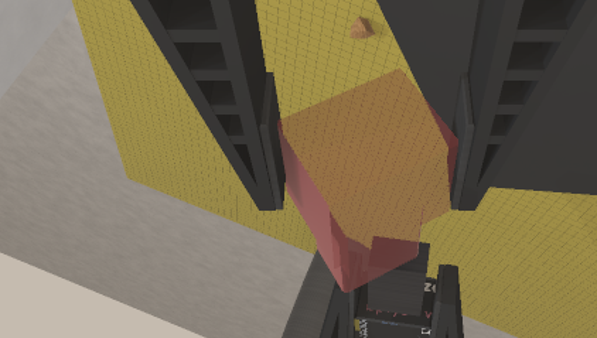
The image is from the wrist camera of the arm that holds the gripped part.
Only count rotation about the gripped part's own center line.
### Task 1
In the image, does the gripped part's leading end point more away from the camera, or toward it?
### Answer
away
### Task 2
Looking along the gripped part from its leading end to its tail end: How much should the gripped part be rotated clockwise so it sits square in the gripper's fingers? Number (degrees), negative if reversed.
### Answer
-30
